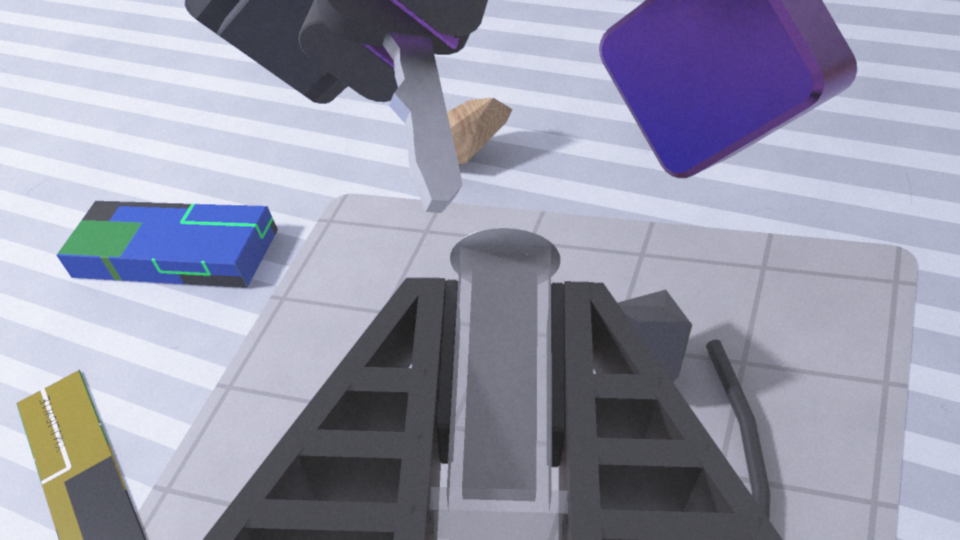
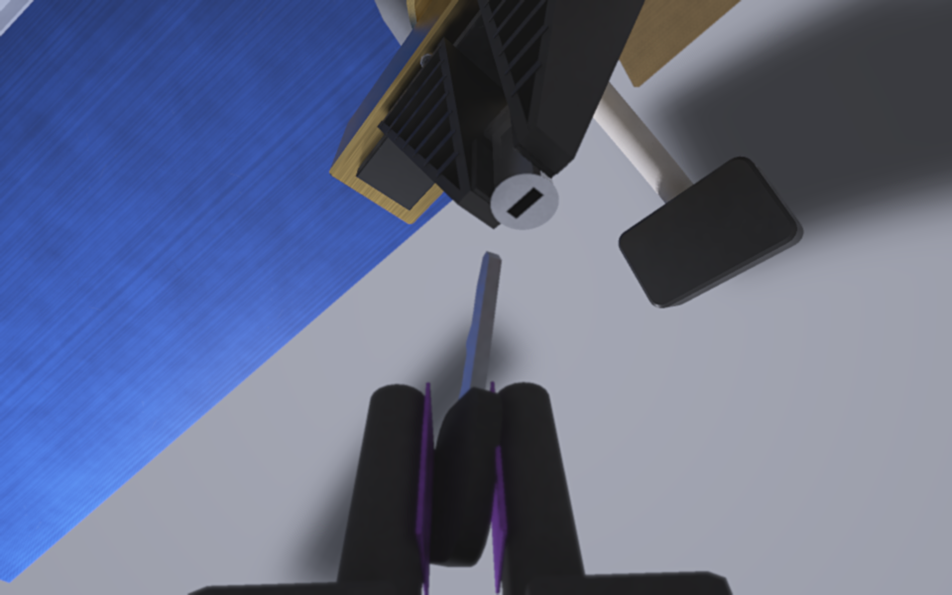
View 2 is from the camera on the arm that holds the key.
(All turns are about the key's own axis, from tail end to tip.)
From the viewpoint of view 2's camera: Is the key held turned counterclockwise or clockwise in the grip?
Clockwise
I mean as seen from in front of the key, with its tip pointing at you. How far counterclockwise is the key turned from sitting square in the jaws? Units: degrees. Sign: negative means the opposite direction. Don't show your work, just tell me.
17
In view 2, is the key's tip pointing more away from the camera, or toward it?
Away
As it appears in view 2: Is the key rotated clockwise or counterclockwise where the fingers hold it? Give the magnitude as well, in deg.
Clockwise, 17°
